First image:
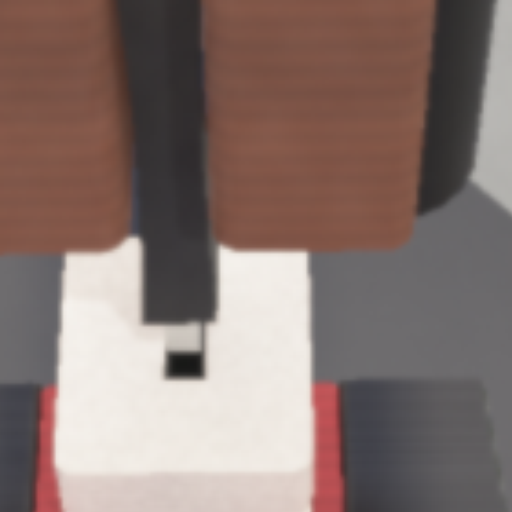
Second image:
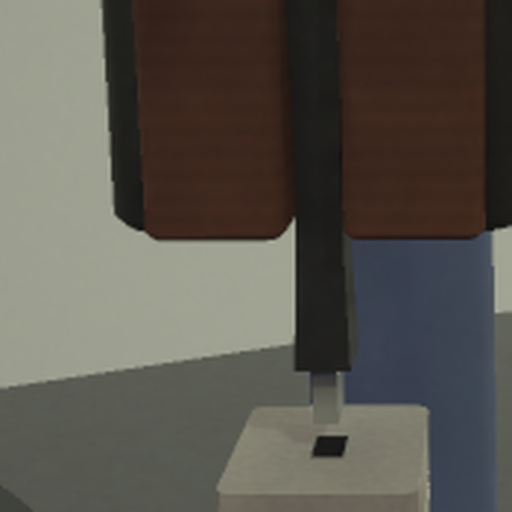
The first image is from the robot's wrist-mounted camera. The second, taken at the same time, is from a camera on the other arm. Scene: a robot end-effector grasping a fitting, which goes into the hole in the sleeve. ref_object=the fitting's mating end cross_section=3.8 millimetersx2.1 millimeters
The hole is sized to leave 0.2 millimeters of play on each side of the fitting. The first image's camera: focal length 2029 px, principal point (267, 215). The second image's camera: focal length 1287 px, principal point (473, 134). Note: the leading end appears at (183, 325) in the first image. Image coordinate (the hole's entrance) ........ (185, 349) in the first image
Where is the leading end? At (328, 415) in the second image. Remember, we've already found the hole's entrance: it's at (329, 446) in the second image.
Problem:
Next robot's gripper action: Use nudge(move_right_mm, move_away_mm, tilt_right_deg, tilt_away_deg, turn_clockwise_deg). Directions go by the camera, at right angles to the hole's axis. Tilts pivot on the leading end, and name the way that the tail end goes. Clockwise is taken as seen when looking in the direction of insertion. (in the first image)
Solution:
nudge(0.0, 0.0, 0, 0, 0)

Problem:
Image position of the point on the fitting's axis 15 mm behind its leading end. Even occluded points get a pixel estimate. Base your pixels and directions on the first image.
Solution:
(173, 175)

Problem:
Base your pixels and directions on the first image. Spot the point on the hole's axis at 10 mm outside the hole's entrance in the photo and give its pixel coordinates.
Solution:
(179, 256)

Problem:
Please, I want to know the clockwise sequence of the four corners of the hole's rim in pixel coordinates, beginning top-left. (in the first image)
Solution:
(166, 321), (204, 321), (204, 377), (165, 378)

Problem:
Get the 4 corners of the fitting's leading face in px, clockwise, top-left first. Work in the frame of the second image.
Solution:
(319, 406), (344, 405), (338, 424), (313, 424)

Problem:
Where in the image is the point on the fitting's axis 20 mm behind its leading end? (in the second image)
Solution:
(321, 172)

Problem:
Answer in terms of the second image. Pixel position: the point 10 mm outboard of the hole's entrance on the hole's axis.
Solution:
(326, 328)

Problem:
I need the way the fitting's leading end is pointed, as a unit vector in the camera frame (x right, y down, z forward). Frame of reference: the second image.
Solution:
[0.01, 0.98, 0.18]

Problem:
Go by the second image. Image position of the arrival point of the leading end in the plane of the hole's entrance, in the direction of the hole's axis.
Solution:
(329, 446)

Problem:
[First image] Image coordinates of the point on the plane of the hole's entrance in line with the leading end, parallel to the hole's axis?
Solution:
(185, 349)
